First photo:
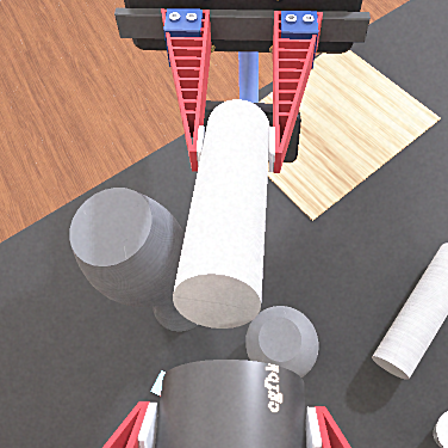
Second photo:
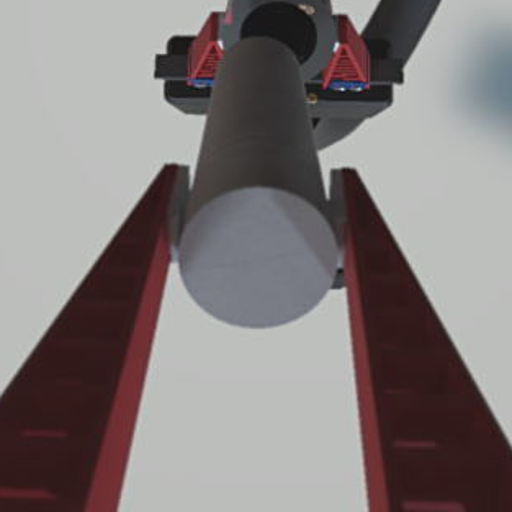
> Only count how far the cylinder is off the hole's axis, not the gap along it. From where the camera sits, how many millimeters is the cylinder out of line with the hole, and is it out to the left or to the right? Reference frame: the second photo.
5.8 mm, to the left
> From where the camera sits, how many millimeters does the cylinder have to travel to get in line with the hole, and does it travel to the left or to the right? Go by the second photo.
5.8 mm, to the right
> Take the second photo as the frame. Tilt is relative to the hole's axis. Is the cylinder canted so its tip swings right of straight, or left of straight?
Left
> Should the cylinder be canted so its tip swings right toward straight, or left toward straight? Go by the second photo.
Right
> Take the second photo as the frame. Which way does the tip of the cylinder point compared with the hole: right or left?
Left
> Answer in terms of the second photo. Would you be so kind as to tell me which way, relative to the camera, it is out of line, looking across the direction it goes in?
Away from the camera
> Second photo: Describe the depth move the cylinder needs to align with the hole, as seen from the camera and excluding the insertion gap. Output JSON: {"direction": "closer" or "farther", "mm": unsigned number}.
{"direction": "closer", "mm": 2.6}
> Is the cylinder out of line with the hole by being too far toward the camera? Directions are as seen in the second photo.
No
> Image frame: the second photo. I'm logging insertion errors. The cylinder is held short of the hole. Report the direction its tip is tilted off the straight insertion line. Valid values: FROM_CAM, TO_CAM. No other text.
FROM_CAM
